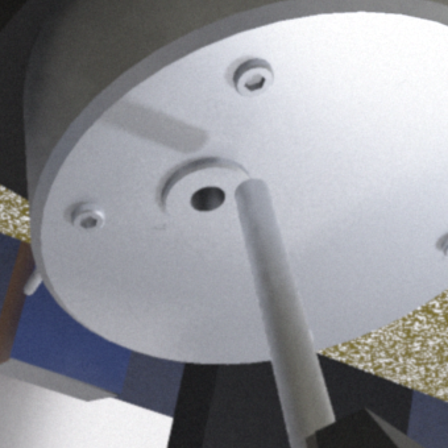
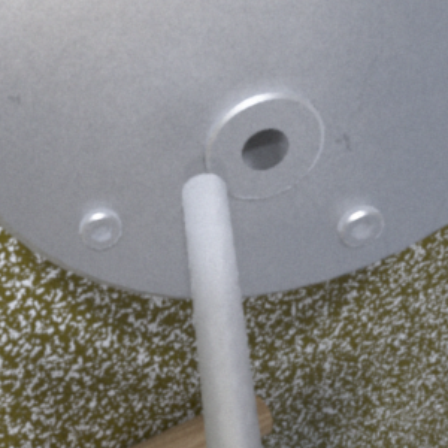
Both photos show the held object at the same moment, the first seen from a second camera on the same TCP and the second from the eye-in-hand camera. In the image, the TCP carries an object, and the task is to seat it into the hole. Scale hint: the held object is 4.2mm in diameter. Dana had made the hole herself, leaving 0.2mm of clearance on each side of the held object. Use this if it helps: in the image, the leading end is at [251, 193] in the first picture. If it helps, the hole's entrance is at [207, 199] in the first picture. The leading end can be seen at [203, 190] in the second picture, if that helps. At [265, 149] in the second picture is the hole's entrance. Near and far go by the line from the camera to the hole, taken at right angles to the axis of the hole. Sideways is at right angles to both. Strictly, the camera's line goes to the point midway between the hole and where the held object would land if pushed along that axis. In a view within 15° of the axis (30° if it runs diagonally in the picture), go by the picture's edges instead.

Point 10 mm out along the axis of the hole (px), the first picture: [221, 255]
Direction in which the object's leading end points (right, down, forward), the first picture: [0.03, -0.69, 0.73]
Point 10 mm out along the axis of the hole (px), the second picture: [290, 200]
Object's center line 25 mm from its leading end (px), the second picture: [227, 388]
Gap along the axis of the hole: 5.6 mm
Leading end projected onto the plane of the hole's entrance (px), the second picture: [193, 162]
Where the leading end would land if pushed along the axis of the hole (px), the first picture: [242, 162]
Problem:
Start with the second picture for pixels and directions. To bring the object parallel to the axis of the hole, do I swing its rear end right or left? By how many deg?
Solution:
Right, 9 degrees
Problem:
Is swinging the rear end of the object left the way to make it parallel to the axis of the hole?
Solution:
No
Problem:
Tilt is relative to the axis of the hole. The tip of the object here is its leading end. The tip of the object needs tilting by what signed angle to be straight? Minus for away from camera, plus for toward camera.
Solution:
-7°
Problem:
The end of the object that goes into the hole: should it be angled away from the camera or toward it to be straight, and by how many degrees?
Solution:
Away from the camera, 7°
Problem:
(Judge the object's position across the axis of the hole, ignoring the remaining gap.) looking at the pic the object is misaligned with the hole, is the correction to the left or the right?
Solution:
to the right
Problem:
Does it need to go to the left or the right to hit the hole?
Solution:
right
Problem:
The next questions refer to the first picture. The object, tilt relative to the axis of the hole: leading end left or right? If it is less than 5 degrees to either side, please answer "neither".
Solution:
neither
